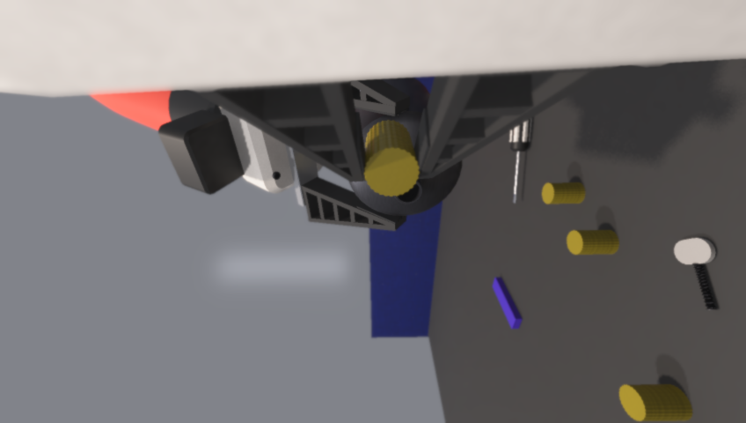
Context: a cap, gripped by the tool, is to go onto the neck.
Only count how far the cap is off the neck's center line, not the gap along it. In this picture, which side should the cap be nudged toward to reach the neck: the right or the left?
It should be nudged toward the right.

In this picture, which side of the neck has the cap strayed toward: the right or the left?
It has strayed toward the left.

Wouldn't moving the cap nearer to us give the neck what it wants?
No

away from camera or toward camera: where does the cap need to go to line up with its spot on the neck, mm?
away from camera, 23.0 mm
